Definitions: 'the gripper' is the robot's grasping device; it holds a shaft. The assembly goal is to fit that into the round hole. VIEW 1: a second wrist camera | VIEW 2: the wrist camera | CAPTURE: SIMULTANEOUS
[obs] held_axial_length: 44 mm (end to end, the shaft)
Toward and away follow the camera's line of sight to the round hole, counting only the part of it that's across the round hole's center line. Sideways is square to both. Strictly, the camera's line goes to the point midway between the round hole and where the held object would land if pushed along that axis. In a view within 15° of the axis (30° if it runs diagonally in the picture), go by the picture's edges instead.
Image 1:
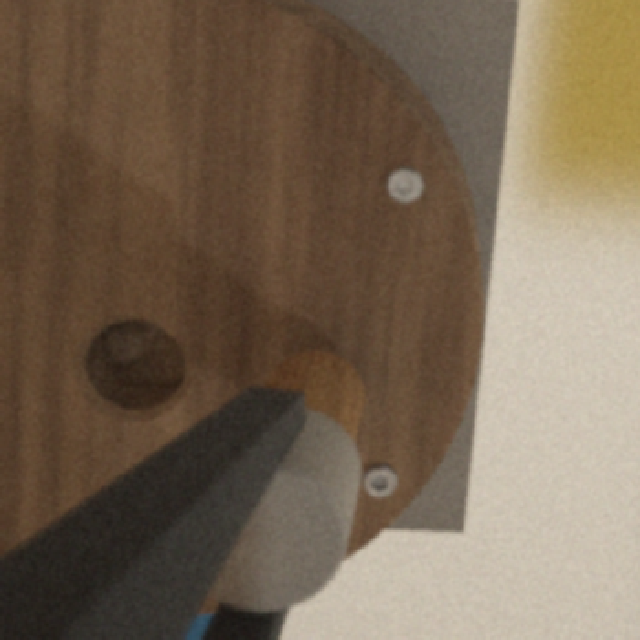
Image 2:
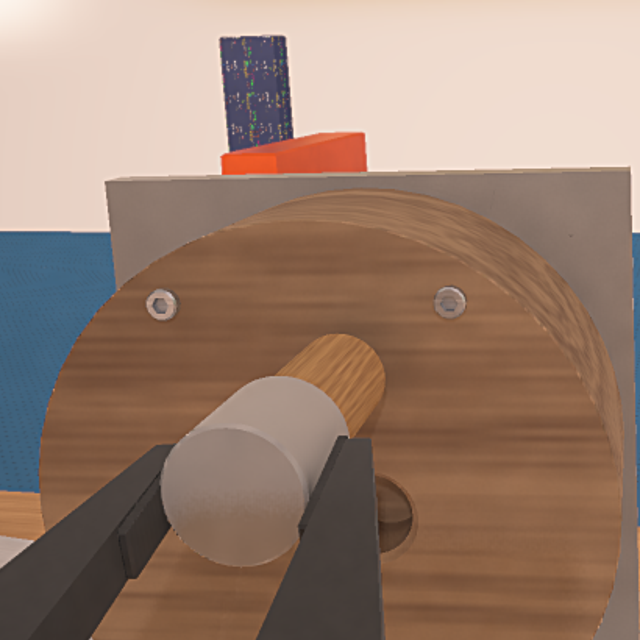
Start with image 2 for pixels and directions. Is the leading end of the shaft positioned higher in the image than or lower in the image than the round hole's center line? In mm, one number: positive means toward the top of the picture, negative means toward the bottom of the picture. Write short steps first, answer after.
Leading end at (340, 377), round hole at (368, 518)
Gap along the axis ≈ 8.4 mm
Pushed straight in, it lands at (355, 361)
Its miss has a component of 156.8 px toward the top of the picture
Scale that way ≈ 5.0 px/mm
Offset = 156.8 / 5.0 = 31.4 mm
Final answer: 31.4

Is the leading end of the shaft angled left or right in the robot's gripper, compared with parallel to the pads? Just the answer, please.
Right

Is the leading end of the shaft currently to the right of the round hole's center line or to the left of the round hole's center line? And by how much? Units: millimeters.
Left, 1.6 mm

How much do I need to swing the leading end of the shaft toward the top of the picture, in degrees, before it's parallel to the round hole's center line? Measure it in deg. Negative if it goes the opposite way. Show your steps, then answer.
Leading end at (340, 377)
30 mm back along its center line: (273, 451)
If it were straight, that would be at (273, 451)
The difference has a component of 0.0 px toward the bottom of the picture
At about 6.54 px/mm, that's 0.0 / 6.54 = 0.0 mm
Its tail end leans asin(0.0 / 30) = 0° that way
Final answer: 0

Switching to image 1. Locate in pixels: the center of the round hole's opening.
(132, 368)

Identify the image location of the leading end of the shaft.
(315, 396)

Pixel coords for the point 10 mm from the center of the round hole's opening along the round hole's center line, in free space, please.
(112, 392)

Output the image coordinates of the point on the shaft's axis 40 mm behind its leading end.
(268, 525)

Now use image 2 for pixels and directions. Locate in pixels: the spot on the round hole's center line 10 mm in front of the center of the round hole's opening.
(352, 546)

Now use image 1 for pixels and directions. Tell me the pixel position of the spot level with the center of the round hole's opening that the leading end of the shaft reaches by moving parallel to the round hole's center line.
(322, 377)
